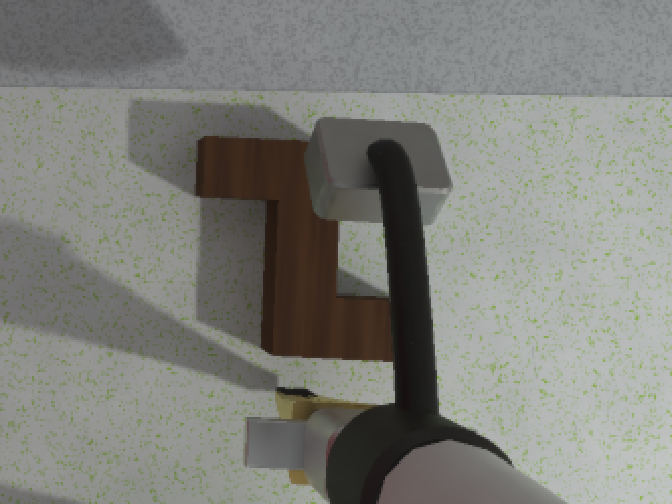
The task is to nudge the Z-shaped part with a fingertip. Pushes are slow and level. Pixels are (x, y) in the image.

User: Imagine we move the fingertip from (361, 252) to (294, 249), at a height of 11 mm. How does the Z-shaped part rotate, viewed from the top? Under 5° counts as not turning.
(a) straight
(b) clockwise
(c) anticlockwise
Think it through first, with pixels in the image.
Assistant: In the image, it goes mostly left.
The center of mass is at (300, 247).
The push's line passes through the center of mass.
Pushing left, through the center of mass, slides it with almost no turn.
Answer: a
